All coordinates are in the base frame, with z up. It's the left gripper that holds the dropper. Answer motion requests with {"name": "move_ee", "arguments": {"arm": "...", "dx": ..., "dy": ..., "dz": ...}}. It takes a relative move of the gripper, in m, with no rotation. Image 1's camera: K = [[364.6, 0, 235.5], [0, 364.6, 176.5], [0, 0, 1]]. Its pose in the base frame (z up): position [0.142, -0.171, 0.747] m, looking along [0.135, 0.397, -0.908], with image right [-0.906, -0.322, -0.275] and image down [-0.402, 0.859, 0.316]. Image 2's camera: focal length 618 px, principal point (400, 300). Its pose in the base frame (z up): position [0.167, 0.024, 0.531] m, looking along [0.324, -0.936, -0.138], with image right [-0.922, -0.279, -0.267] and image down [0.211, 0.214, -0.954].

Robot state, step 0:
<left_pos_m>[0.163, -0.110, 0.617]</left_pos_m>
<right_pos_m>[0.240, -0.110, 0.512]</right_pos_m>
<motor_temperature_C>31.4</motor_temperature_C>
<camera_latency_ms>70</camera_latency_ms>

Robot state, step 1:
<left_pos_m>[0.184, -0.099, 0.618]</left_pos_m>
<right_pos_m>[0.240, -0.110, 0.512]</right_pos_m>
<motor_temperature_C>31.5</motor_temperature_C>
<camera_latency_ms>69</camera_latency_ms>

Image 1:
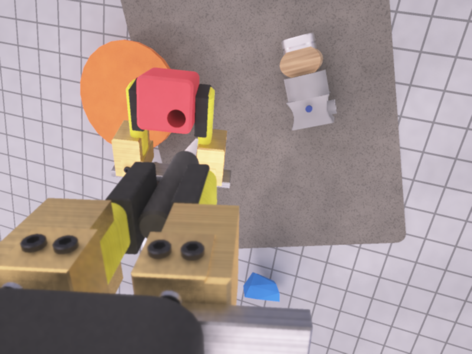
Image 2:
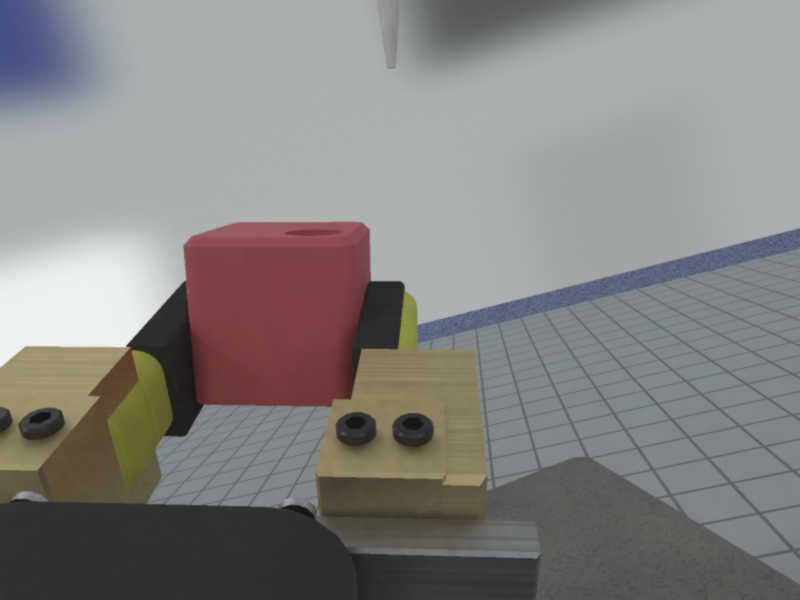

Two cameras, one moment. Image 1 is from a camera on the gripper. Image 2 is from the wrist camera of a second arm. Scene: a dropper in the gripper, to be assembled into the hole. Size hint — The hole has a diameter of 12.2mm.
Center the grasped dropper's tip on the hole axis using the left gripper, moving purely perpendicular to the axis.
{"name": "move_ee", "arguments": {"arm": "left", "dx": 0.016, "dy": 0.002, "dz": 0.005}}
